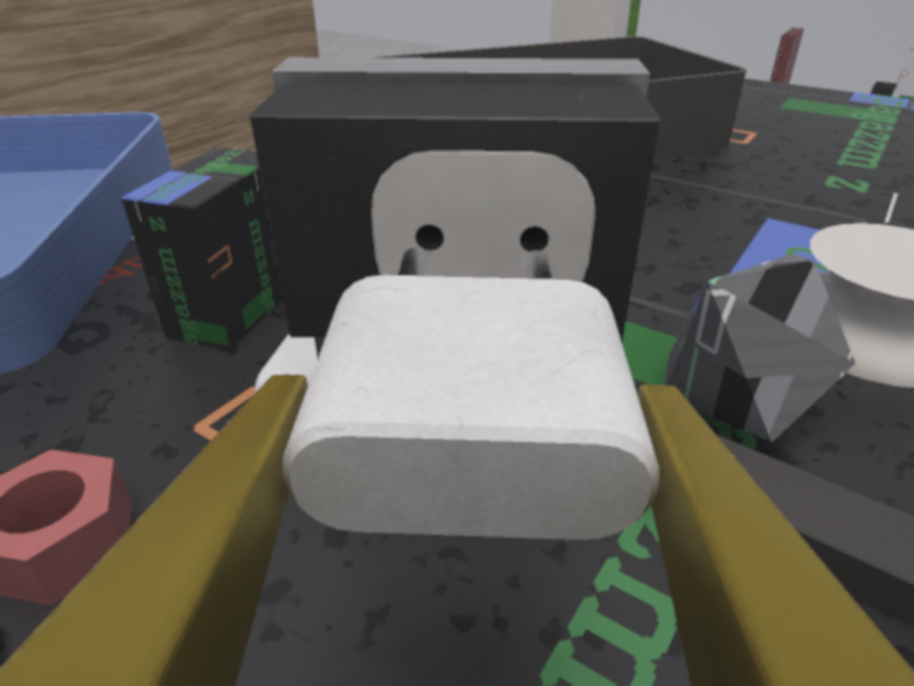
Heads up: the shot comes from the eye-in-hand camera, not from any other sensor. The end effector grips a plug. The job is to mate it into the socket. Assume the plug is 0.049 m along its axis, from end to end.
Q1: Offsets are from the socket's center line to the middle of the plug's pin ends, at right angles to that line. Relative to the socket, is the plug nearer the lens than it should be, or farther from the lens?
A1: Nearer

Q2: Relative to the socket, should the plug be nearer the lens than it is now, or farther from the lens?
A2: Farther

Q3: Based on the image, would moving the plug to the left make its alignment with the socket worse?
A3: Yes
